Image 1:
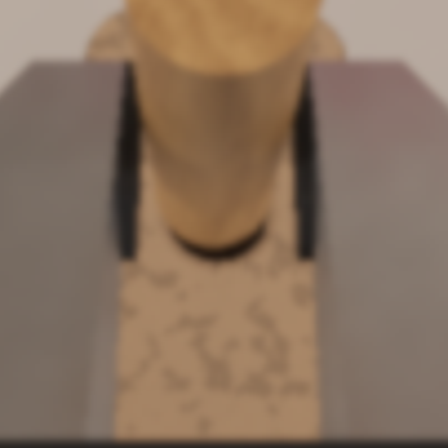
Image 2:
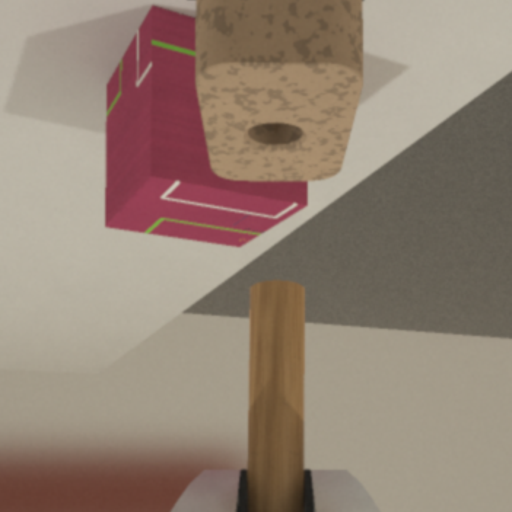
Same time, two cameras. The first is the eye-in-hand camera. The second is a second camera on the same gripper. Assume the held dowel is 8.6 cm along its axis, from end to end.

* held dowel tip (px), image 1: (213, 187)
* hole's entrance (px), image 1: (218, 210)
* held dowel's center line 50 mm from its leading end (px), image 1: (218, 93)
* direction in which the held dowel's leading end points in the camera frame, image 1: [-0.01, 0.26, 0.97]
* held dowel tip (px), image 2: (277, 289)
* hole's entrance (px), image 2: (275, 137)
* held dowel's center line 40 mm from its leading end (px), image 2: (275, 475)
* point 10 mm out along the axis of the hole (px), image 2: (275, 180)
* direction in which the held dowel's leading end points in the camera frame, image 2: [0.01, -0.99, 0.14]
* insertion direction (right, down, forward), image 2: [0.00, -1.00, 0.05]
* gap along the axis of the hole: 36.0 mm
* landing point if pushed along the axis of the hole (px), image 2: (277, 125)
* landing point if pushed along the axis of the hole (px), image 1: (214, 260)
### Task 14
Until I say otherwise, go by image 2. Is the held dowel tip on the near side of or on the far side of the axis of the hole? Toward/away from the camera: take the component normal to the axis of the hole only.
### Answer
near side
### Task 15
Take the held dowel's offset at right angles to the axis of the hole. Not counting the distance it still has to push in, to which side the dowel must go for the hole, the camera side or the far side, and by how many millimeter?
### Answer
To the far side, 6.0 mm.
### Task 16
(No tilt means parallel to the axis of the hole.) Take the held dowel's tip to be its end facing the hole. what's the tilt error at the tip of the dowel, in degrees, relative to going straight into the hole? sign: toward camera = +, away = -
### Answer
-5.5°
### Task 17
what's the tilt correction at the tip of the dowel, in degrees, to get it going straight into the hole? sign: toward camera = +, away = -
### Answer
+5.5°
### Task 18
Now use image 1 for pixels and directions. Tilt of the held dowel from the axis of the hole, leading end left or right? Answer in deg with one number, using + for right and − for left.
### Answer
-0.5
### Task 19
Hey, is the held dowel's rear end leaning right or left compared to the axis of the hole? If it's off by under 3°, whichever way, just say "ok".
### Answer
ok
